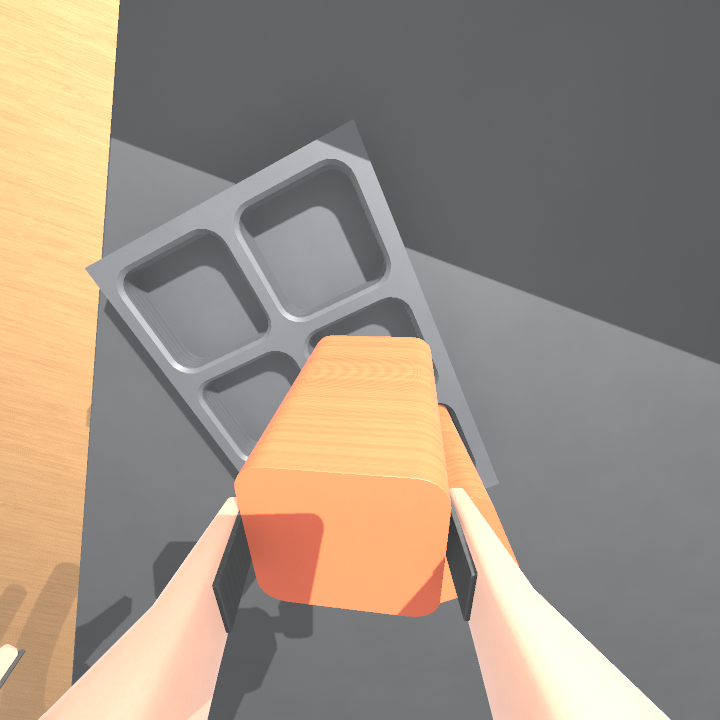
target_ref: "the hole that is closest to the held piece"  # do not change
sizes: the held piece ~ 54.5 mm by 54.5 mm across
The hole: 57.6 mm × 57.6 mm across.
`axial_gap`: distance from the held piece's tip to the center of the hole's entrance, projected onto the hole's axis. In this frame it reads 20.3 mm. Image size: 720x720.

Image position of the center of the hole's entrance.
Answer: [372, 364]

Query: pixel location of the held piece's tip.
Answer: [372, 387]

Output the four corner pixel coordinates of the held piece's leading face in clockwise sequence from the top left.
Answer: [314, 334], [432, 337], [425, 435], [322, 429]

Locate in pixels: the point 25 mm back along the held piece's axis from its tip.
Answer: [367, 416]

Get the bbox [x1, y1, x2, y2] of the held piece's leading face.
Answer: [314, 334, 432, 435]

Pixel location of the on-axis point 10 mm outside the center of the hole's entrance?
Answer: [373, 372]

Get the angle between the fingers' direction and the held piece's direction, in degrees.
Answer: 9 deg

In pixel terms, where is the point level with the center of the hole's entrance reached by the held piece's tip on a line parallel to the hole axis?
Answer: [370, 370]

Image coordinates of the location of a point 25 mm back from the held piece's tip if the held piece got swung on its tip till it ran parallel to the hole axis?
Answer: [375, 414]

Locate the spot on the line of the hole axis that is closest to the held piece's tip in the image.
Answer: [374, 380]

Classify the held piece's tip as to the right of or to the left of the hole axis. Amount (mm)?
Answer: Left, 1.3 mm

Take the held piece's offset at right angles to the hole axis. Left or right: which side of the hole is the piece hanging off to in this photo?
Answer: left

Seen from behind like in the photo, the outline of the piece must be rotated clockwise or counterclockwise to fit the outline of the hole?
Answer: counterclockwise

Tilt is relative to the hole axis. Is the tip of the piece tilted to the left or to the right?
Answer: The tip is tilted to the right.

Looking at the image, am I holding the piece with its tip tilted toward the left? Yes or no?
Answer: No

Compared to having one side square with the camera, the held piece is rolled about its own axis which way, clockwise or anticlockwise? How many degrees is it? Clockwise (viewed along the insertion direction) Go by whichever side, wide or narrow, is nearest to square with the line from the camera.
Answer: Anticlockwise, 10 deg

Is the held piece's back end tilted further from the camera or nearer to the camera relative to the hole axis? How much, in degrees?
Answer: Further, 2 deg

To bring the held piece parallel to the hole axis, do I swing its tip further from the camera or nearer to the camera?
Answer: Further

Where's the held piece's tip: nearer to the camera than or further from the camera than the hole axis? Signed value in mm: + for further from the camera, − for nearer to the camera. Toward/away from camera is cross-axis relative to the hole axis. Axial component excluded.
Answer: 3.6

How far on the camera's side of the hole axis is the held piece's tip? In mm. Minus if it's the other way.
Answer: -3.6
